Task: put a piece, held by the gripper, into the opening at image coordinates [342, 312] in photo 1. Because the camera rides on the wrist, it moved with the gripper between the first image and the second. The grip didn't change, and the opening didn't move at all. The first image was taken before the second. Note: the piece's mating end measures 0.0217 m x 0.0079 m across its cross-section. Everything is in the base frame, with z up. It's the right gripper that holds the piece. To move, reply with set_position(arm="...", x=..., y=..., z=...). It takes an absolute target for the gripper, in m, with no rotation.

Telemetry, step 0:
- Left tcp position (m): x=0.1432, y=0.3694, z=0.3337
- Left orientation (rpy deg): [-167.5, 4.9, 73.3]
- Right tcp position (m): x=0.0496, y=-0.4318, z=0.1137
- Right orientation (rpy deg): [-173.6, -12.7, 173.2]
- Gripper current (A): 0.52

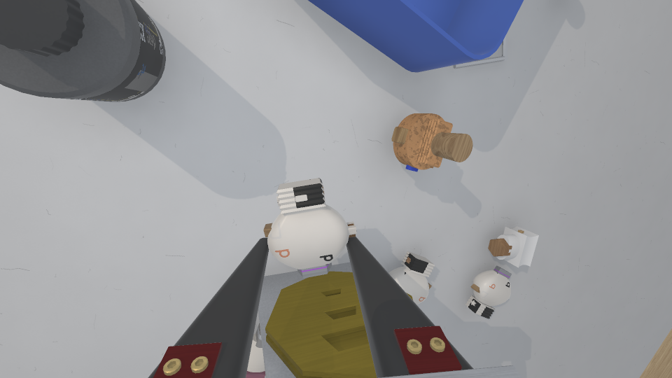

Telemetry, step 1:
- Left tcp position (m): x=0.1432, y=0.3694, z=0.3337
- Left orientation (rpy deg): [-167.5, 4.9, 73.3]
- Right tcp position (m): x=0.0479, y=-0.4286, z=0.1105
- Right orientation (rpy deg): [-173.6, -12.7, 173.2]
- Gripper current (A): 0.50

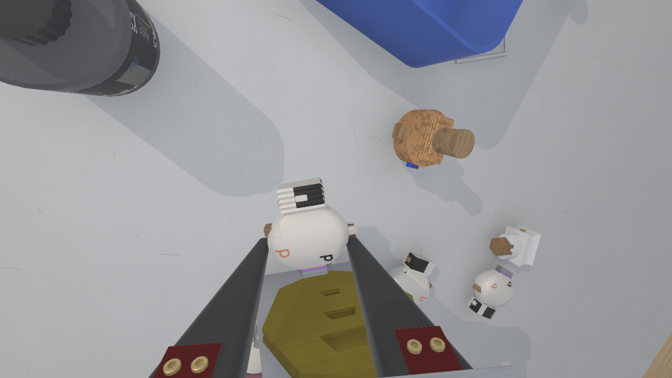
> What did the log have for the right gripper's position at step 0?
x=0.0496, y=-0.4318, z=0.1137
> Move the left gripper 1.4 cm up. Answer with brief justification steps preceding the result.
Now at x=0.1432, y=0.3694, z=0.3337
Move by x=0.0000, y=0.0000, z=0.0140
x: 0.1432 + 0.0000 = 0.1432
y: 0.3694 + 0.0000 = 0.3694
z: 0.3337 + 0.0140 = 0.3477
Answer: set_position(arm="left", x=0.1432, y=0.3694, z=0.3477)
